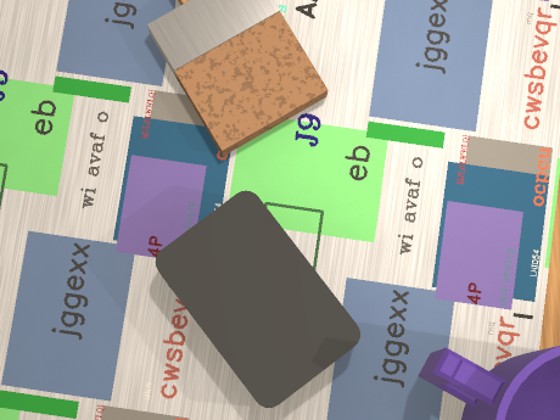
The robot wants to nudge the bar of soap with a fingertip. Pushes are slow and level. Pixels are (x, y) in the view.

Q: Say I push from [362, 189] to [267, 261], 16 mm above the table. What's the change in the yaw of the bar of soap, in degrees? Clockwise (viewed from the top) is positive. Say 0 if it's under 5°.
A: -15
